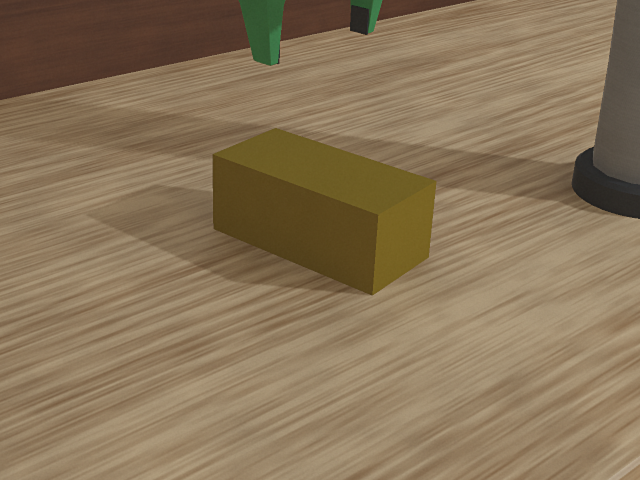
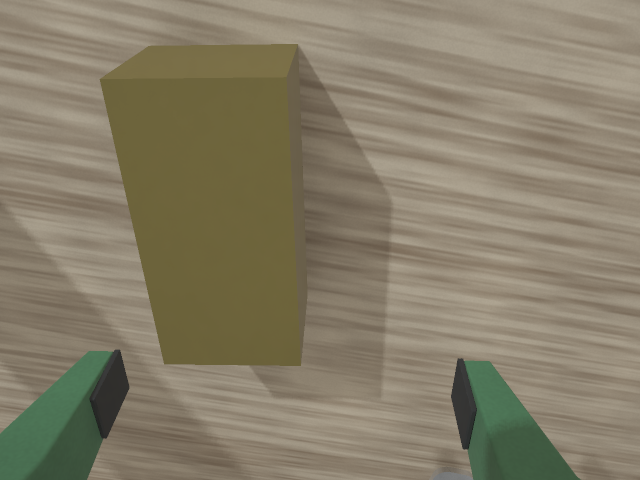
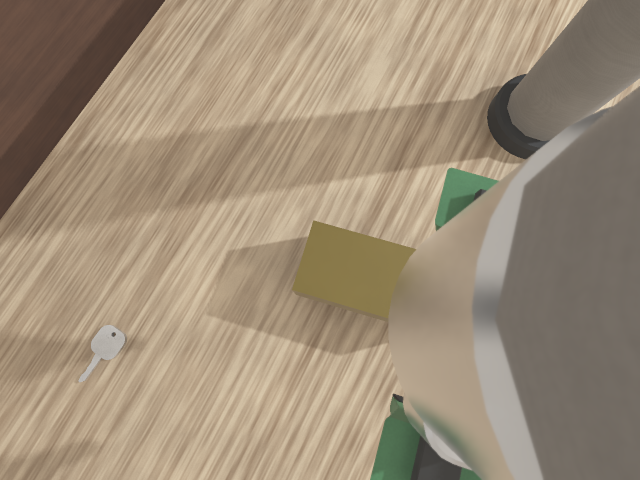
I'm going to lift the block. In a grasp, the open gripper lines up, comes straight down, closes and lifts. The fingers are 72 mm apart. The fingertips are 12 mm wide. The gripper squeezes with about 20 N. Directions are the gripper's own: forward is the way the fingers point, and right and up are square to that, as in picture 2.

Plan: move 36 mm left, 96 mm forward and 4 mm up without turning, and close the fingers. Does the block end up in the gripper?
Yes.

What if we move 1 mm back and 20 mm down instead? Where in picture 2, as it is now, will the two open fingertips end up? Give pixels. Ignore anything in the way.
[139, 434] and [443, 444]

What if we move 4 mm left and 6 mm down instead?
[111, 387] and [430, 396]

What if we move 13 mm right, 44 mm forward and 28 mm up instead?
[212, 169] and [488, 174]

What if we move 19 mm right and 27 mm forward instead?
[234, 296] and [511, 302]

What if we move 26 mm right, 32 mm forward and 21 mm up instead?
[255, 218] and [547, 224]

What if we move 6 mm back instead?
[115, 388] and [458, 398]
